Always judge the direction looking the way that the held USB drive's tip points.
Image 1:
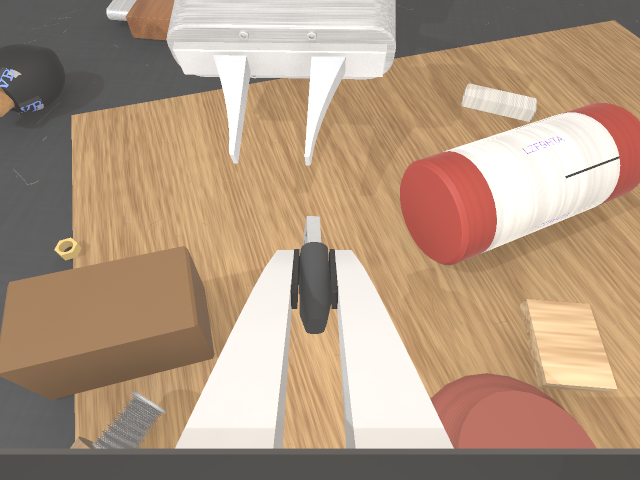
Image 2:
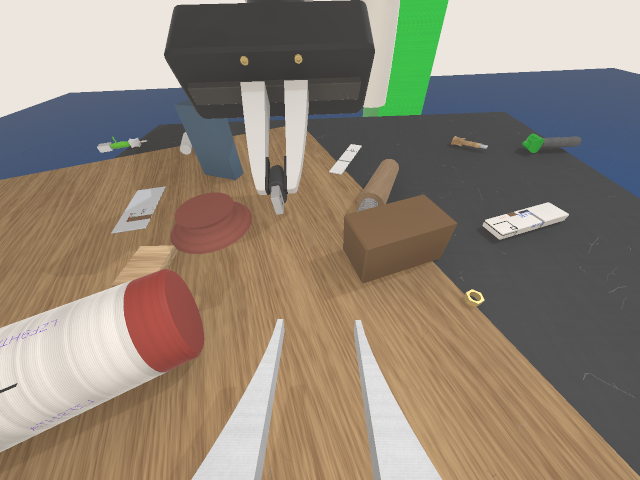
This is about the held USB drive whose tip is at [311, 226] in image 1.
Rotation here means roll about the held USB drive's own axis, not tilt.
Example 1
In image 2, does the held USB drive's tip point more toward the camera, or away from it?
toward
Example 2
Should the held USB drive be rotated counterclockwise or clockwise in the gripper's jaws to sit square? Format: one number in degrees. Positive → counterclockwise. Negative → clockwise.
6
